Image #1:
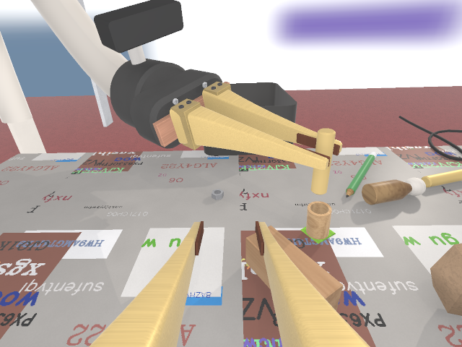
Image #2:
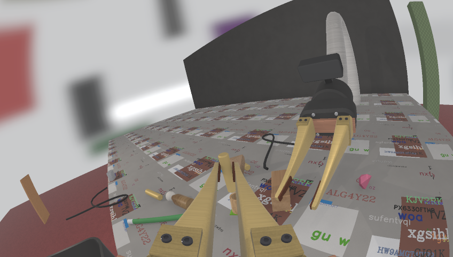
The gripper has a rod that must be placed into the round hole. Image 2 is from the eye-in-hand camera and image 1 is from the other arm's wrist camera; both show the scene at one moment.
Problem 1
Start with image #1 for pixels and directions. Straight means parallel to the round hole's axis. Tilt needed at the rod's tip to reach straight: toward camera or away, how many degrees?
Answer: Away, 4°

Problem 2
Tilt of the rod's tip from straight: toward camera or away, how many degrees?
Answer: Toward, 4°
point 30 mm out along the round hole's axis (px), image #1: (322, 170)
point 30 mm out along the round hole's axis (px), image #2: (233, 173)
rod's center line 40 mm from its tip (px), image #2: (223, 157)
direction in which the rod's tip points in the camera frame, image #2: [0.23, 0.94, 0.25]
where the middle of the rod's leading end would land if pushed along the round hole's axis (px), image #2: (234, 198)
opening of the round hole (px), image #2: (236, 196)

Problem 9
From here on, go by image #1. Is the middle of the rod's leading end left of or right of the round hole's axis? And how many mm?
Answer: left, 1.5 mm

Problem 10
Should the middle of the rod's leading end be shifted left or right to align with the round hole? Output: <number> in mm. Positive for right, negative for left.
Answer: 1.5
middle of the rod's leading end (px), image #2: (232, 190)
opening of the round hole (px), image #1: (319, 208)

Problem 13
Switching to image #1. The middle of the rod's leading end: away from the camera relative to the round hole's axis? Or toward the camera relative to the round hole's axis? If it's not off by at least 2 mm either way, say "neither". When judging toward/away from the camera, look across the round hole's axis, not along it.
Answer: away

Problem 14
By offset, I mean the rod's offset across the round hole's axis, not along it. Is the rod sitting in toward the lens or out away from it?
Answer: out
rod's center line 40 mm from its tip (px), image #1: (326, 135)
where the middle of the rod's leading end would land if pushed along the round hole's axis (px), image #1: (317, 204)
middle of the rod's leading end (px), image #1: (318, 191)
